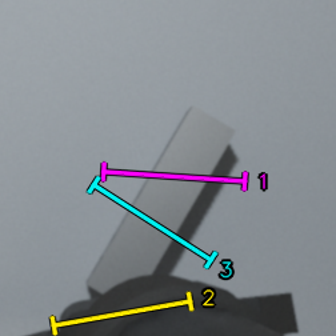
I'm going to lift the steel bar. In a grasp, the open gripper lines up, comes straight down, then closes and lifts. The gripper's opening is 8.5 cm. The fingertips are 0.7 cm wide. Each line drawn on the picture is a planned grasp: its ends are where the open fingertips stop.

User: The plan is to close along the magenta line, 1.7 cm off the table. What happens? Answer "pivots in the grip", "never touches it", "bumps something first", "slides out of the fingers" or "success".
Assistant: pivots in the grip
